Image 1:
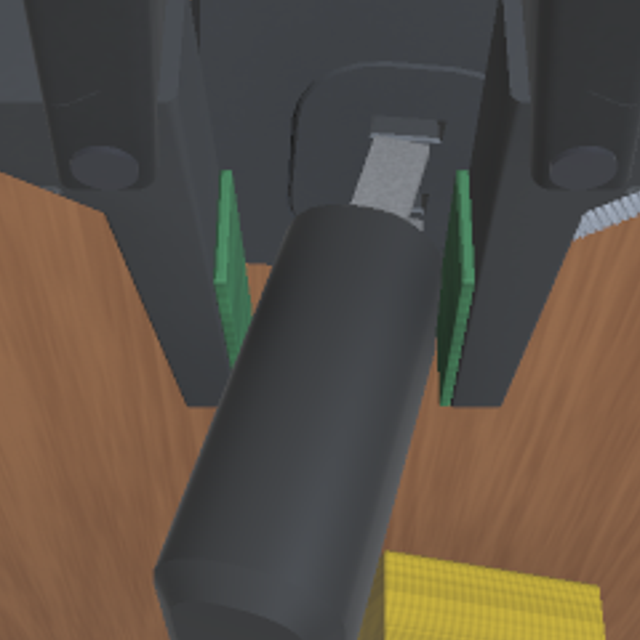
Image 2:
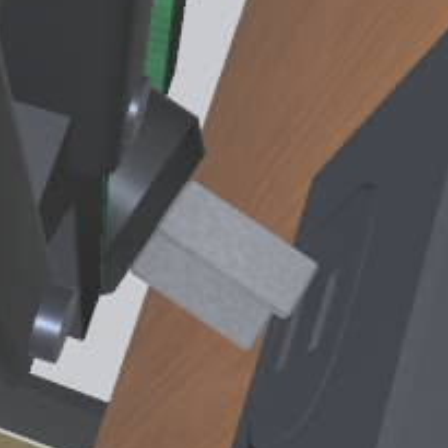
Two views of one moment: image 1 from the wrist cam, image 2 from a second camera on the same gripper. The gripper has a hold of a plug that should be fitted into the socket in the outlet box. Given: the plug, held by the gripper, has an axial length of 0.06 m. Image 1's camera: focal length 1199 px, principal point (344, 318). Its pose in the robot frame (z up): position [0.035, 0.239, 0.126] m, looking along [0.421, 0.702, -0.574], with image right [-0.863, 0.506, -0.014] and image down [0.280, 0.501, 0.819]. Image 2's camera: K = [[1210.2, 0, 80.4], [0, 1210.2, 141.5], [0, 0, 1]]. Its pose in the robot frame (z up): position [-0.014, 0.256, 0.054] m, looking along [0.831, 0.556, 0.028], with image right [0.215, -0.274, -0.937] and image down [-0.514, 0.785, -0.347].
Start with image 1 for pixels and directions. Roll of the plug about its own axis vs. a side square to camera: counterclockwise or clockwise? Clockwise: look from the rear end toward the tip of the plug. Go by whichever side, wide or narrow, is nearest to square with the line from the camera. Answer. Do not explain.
Counterclockwise

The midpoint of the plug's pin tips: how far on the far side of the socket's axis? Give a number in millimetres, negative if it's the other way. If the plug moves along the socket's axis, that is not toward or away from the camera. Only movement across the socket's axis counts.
-0.4

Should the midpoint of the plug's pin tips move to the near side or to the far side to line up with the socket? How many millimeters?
Far side, 0.4 mm

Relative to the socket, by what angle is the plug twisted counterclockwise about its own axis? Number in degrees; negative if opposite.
6

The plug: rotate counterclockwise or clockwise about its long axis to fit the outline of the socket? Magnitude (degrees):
Clockwise, 6°

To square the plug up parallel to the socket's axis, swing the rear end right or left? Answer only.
Right

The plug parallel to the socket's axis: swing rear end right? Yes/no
Yes

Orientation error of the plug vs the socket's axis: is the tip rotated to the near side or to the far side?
Far side

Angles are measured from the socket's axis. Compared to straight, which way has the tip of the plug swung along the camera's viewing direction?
Away from the camera
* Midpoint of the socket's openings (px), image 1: (399, 166)
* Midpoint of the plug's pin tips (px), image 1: (400, 181)
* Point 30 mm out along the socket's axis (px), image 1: (403, 379)
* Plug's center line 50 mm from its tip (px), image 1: (277, 558)
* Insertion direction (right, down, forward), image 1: [0.01, -0.82, 0.57]
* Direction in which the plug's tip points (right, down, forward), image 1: [0.26, -0.77, 0.58]
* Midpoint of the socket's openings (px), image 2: (306, 321)
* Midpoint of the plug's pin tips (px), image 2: (283, 311)
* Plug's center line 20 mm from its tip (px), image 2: (120, 201)
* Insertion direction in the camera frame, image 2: [0.94, 0.35, -0.03]
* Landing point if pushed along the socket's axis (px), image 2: (307, 320)
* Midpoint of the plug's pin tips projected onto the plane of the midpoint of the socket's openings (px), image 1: (400, 164)

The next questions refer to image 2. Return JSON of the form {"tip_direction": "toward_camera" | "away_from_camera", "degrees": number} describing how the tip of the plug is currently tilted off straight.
{"tip_direction": "toward_camera", "degrees": 3}

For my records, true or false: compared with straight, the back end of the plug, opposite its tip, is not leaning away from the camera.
False
